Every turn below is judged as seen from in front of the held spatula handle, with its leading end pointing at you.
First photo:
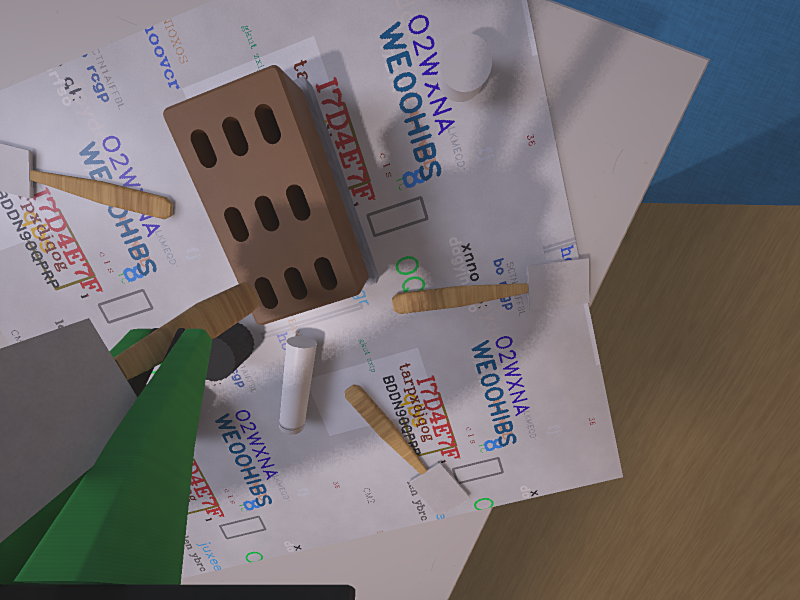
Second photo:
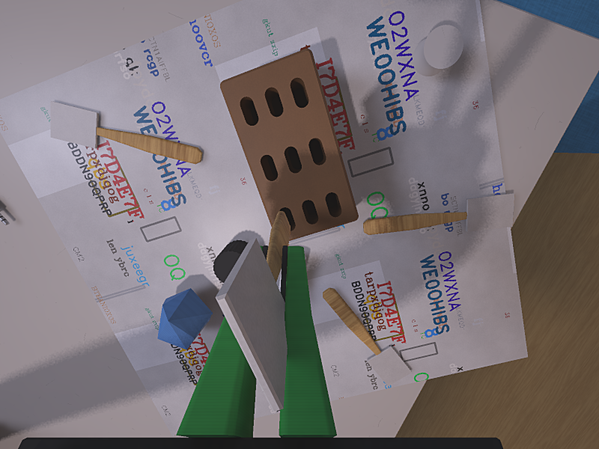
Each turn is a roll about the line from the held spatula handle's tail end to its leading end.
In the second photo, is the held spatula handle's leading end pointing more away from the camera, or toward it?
Away
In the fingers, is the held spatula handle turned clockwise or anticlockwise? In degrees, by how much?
Clockwise, 21°
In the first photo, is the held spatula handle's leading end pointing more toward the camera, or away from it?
Away
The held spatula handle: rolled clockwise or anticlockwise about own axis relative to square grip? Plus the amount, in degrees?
Clockwise, 21°
